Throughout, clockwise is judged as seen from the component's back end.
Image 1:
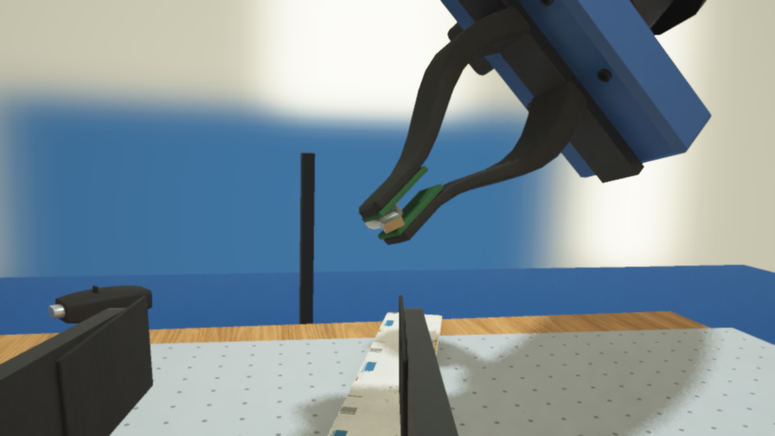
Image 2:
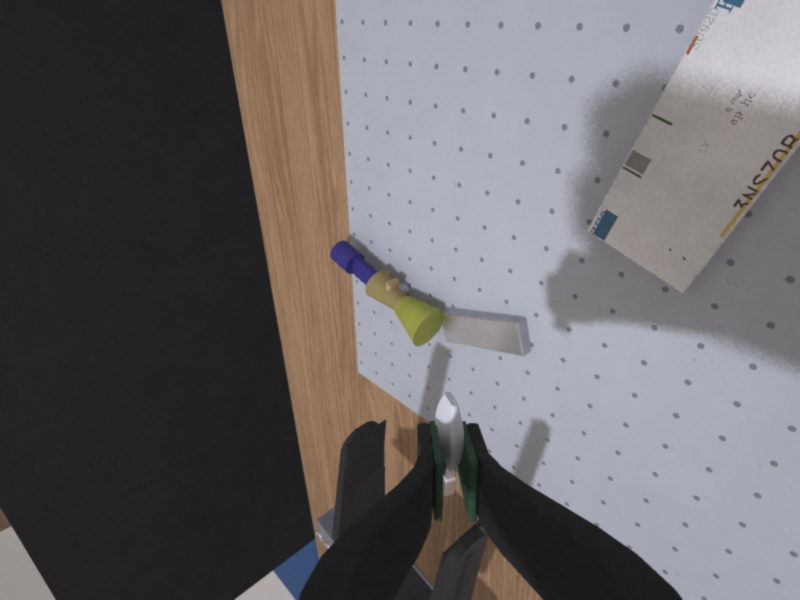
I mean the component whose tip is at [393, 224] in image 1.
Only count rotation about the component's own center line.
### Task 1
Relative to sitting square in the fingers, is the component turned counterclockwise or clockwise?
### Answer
Counterclockwise
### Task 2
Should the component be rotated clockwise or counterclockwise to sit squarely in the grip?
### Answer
Clockwise
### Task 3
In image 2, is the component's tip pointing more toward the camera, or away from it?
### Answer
Away
